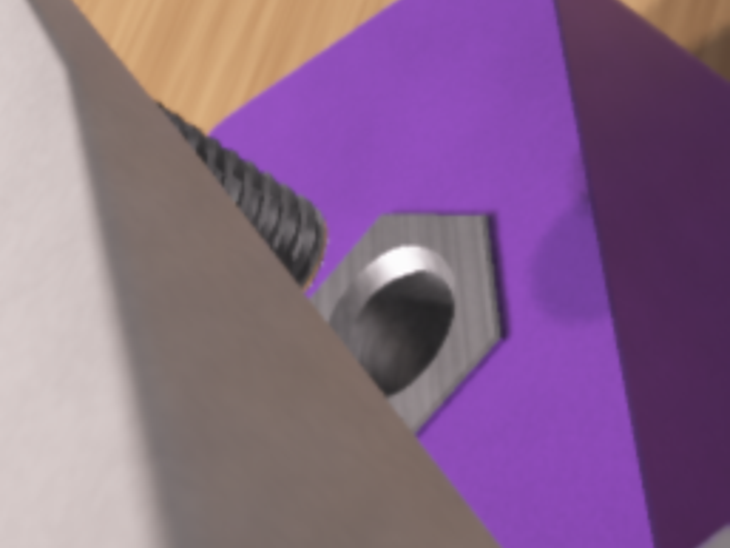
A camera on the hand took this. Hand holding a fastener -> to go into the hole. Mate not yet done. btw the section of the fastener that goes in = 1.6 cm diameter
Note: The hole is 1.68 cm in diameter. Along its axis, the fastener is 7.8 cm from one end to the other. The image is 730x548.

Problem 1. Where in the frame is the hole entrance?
x=386, y=324

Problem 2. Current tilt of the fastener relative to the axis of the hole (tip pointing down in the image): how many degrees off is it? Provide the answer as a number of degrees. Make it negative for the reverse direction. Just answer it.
0.1

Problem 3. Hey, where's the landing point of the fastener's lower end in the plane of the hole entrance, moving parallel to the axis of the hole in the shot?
x=430, y=363

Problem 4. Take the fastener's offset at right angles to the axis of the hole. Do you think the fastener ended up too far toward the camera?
Yes

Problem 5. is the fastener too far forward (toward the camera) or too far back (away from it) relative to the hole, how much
too far forward, 10 mm

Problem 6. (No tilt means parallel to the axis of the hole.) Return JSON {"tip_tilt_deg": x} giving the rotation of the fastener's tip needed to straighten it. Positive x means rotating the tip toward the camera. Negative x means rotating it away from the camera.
{"tip_tilt_deg": -2.3}

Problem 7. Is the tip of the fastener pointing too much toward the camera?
Yes

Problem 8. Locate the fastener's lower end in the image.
x=279, y=266

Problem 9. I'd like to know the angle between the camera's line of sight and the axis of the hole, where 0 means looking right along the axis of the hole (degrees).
53.5 degrees

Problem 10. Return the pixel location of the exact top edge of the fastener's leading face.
x=316, y=211

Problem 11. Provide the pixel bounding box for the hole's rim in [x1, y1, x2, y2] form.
[334, 262, 442, 388]

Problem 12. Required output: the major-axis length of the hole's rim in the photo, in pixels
139 px

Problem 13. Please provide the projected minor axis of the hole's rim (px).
90 px

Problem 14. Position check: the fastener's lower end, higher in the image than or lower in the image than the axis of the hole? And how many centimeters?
Lower, 0.1 cm
